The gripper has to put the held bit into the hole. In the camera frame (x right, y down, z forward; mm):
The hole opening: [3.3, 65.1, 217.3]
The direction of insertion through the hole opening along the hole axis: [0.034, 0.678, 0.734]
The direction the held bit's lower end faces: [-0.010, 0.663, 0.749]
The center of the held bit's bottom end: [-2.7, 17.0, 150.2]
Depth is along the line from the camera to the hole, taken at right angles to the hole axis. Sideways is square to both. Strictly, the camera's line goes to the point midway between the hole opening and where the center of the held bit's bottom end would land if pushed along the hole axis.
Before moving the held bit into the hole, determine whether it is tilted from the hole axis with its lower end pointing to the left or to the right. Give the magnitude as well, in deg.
2° left
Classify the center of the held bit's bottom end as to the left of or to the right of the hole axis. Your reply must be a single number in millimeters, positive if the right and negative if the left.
-3.8
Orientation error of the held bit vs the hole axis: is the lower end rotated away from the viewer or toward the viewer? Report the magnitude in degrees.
1° away
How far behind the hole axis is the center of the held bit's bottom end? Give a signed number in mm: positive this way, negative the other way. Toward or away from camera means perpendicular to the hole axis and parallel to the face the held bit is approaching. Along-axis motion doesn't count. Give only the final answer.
-10.1
